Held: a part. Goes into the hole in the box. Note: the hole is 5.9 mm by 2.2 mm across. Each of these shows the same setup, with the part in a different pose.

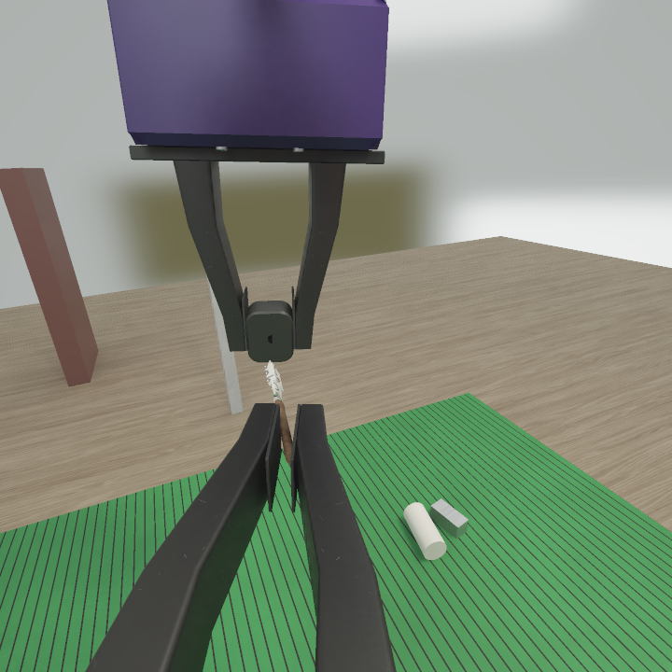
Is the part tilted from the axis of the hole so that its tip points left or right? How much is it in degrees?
left, 7 deg

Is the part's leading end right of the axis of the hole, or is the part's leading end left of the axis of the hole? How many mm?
right, 1 mm

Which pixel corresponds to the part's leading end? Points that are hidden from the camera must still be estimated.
(270, 364)

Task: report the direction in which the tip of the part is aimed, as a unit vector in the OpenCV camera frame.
[-0.24, -0.44, 0.86]

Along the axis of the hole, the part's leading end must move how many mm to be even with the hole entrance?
24 mm

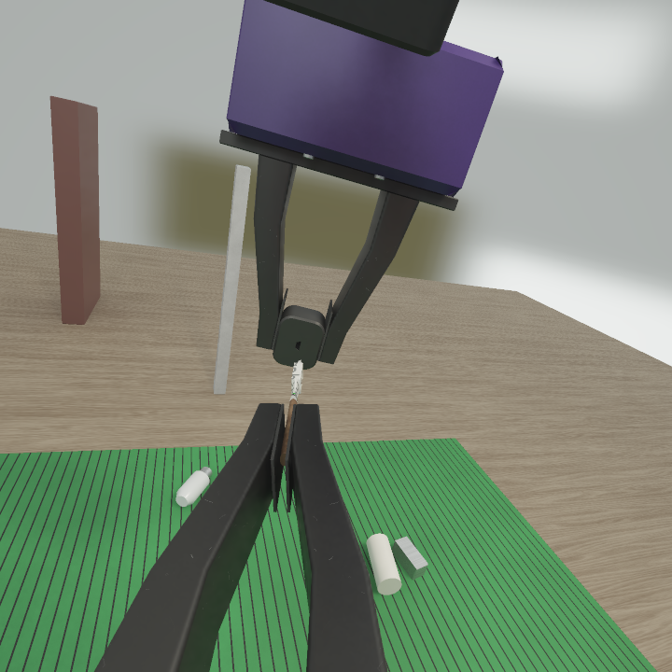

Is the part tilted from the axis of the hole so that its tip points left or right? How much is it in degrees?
0 deg

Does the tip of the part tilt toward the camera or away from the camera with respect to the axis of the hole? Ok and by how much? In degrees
0 deg

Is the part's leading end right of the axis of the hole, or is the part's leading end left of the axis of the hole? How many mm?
right, 2 mm

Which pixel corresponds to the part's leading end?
(299, 363)

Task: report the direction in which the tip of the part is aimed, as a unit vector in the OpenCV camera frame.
[0.00, -0.45, 0.89]

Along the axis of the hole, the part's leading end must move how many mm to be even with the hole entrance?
24 mm

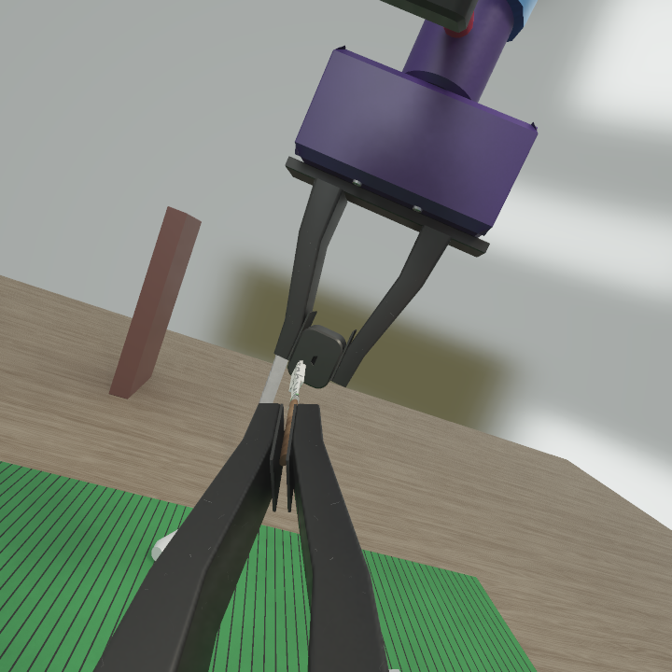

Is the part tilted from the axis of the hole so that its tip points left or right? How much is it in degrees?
left, 8 deg

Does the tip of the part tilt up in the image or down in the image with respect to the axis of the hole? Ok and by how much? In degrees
up, 18 deg

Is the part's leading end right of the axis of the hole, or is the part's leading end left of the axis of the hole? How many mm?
left, 3 mm

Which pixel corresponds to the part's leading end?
(299, 363)

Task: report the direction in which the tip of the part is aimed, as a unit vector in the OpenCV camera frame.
[0.00, -0.45, 0.89]

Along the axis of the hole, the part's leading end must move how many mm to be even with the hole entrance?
22 mm

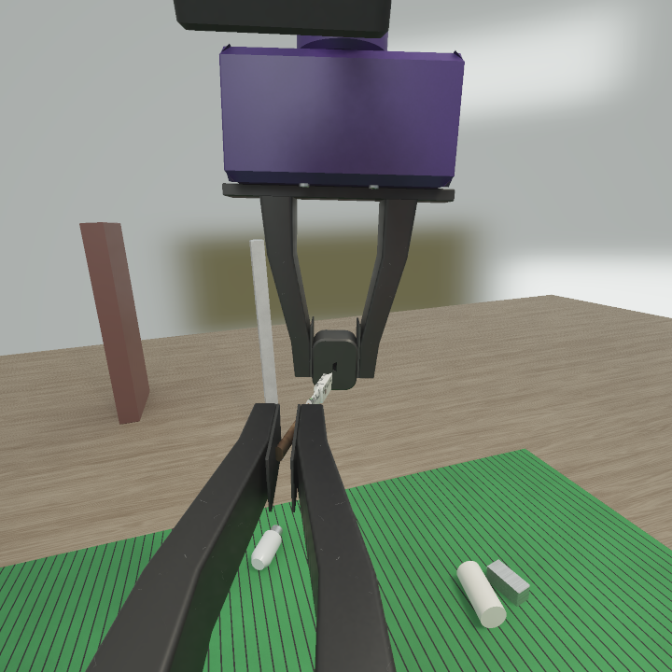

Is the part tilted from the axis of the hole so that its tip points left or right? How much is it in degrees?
right, 15 deg

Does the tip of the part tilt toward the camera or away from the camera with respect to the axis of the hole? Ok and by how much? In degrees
0 deg

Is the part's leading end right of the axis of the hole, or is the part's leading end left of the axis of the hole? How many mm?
left, 2 mm

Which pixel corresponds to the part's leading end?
(330, 376)

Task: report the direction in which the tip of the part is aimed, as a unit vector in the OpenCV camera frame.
[0.26, -0.32, 0.91]

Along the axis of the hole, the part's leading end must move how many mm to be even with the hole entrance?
23 mm

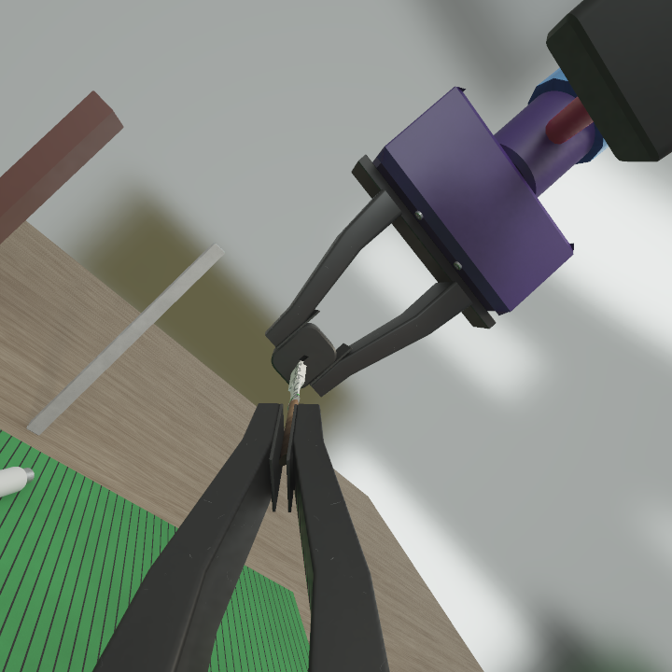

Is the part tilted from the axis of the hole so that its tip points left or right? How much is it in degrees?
right, 5 deg

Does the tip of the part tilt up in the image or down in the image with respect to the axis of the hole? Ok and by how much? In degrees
up, 19 deg

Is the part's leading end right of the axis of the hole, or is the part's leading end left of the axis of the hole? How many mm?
left, 2 mm

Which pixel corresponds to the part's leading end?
(299, 363)

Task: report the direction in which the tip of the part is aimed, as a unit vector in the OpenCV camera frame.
[0.00, -0.45, 0.89]

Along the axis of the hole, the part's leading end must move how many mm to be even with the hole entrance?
Unclear from nearly end-on: about 0 to 19 mm. A side view would settle it.

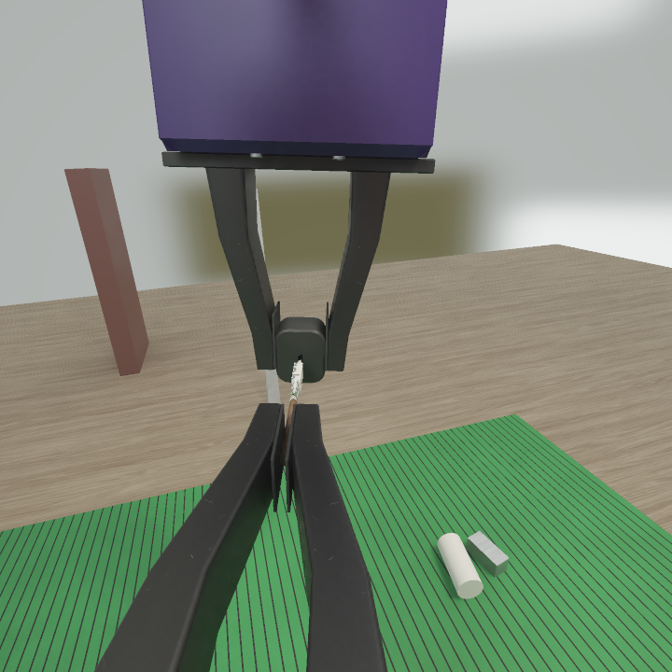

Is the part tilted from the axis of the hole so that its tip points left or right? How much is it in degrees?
0 deg

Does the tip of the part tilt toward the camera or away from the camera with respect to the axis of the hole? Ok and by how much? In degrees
0 deg

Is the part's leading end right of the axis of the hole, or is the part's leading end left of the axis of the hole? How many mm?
0 mm

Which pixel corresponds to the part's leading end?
(299, 363)

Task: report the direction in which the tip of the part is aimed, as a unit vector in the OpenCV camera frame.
[0.00, -0.45, 0.89]

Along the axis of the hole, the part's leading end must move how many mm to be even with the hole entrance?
4 mm

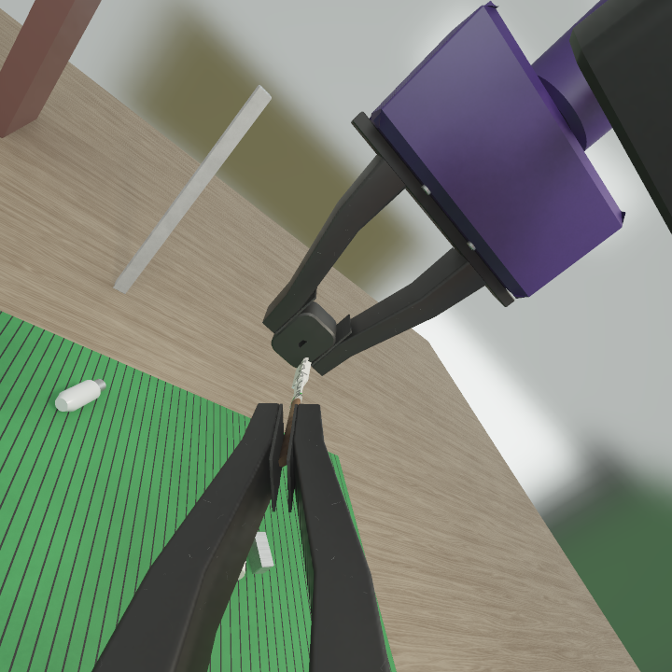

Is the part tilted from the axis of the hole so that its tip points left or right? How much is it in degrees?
0 deg

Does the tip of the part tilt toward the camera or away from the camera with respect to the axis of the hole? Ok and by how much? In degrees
0 deg

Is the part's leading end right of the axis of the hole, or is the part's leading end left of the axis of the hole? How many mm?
right, 3 mm

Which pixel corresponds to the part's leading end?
(304, 360)

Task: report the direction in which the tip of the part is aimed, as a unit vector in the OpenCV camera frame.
[0.04, -0.48, 0.87]

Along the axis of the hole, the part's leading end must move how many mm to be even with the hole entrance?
15 mm
